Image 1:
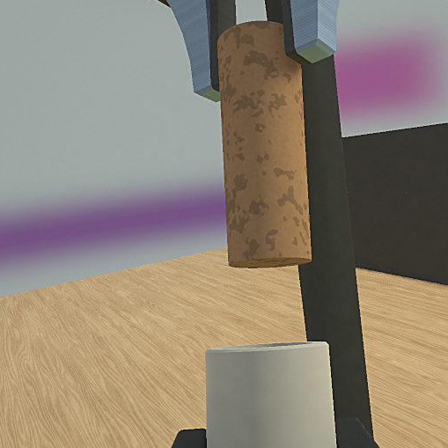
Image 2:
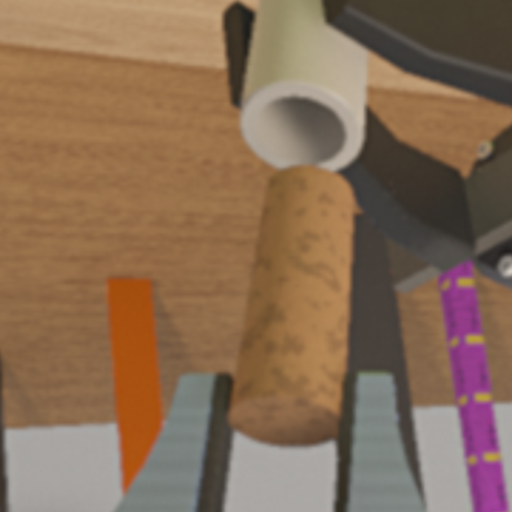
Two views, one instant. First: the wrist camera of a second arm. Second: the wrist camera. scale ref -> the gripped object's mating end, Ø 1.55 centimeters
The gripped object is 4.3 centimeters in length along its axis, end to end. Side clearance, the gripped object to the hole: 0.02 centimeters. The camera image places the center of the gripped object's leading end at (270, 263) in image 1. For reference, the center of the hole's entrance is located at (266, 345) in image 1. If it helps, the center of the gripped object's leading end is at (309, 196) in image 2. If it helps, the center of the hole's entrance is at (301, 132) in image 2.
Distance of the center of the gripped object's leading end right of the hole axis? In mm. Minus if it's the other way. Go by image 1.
1.3
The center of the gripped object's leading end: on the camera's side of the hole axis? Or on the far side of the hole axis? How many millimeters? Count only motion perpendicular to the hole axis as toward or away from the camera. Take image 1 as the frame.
Camera's side, 2.2 mm
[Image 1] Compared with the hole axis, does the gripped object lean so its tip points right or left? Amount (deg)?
0°
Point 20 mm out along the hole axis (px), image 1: (261, 231)
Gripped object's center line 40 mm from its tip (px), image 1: (259, 60)
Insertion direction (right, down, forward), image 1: [0.06, 0.96, -0.27]
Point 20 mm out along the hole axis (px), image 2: (291, 220)
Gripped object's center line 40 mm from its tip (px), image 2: (288, 402)
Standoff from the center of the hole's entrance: 13.9 mm
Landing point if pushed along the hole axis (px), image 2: (316, 136)
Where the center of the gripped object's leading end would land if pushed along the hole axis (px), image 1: (274, 345)
